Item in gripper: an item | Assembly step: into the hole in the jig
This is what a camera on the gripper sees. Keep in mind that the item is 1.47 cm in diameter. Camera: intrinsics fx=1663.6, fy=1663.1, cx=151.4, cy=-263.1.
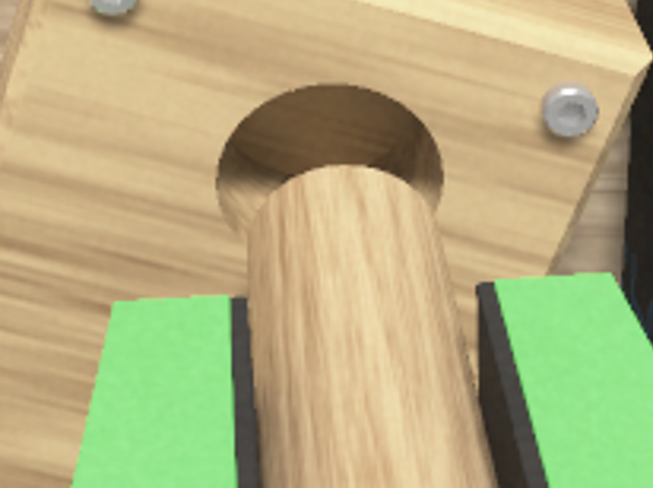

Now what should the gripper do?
It's lined up and straight, so guide it straight in.
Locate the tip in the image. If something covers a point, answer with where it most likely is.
[341, 233]
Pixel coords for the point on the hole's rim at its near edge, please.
[315, 84]
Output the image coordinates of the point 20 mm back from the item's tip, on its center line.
[368, 423]
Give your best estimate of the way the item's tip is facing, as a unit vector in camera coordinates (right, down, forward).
[0.02, -0.34, 0.94]
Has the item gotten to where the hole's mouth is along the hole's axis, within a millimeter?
No
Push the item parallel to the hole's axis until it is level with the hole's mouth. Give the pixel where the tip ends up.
[332, 171]
